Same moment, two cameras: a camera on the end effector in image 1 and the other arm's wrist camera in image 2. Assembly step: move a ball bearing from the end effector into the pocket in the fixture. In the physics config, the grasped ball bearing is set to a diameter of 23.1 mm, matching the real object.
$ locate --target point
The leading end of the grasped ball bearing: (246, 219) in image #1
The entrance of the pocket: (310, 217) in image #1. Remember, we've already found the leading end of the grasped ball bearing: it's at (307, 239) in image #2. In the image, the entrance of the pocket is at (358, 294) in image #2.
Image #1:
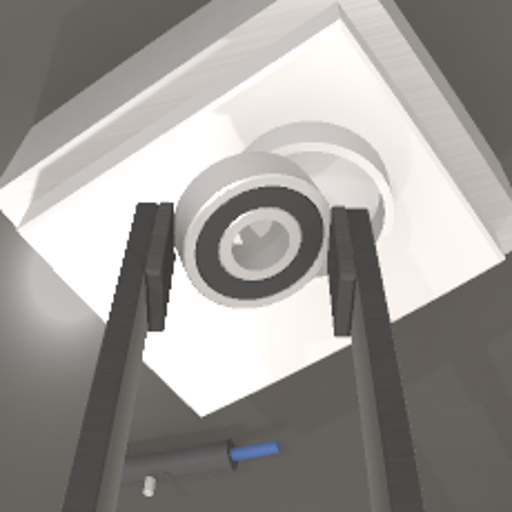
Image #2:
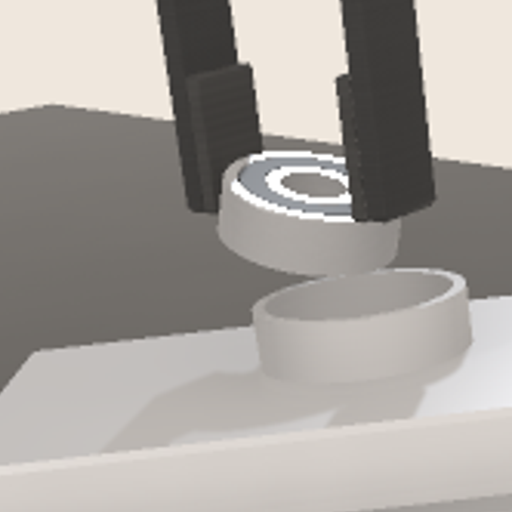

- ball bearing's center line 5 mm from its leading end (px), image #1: (256, 236)
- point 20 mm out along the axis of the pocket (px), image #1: (313, 292)
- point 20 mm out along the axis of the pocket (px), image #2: (336, 135)
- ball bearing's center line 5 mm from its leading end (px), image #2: (312, 202)
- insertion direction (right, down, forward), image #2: [0.12, 0.94, 0.31]
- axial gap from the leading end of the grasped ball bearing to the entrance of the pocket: 6.2 mm
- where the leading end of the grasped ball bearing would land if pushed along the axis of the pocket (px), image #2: (314, 285)
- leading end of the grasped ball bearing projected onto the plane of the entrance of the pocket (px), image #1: (248, 199)
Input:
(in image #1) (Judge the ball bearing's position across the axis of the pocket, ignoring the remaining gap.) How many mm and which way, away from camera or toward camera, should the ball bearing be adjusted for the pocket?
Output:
3.3 mm away from the camera.
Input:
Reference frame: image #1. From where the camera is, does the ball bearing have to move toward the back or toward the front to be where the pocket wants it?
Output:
back
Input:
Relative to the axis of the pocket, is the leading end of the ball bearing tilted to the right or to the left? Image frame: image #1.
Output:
left
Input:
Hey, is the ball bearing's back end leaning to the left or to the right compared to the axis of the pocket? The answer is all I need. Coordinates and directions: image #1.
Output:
right
